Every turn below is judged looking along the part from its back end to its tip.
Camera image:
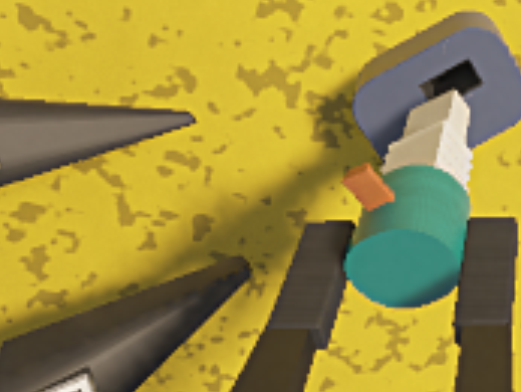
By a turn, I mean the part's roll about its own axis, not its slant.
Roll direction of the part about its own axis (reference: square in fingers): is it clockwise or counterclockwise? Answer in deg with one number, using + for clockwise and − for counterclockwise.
-27
